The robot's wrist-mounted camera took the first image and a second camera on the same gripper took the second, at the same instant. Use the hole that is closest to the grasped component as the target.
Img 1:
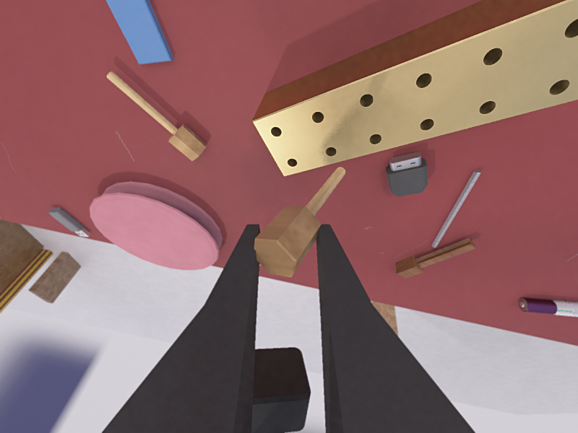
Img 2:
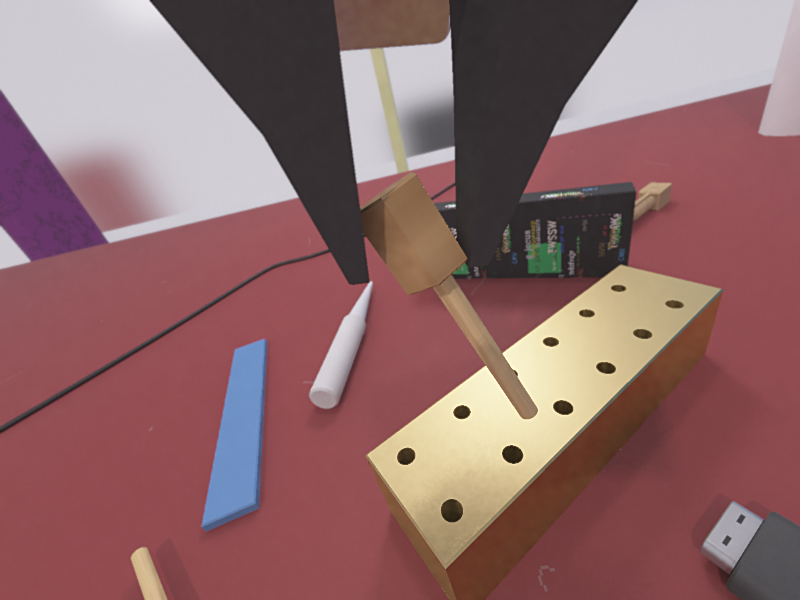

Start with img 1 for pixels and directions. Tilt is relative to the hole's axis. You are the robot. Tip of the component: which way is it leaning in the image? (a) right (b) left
a

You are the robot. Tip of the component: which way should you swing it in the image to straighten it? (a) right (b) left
b

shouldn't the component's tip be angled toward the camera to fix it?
yes

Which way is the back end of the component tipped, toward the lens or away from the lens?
Toward the lens
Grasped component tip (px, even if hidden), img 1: (340,171)
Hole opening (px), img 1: (331,151)
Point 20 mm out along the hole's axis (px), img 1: (329,177)
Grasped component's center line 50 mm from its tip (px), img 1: (293,232)
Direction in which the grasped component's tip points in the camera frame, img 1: [0.46, -0.53, 0.71]
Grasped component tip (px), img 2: (529,413)
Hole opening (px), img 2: (512,454)
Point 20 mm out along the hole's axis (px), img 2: (507,403)
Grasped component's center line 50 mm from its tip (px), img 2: (420,248)
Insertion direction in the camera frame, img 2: [0.23, 0.83, 0.50]
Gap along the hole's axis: 14.6 mm
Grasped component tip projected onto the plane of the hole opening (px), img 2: (531,449)
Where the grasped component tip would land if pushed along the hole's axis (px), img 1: (341,153)

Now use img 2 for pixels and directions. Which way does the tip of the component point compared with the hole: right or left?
Right

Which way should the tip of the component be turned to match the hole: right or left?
Left
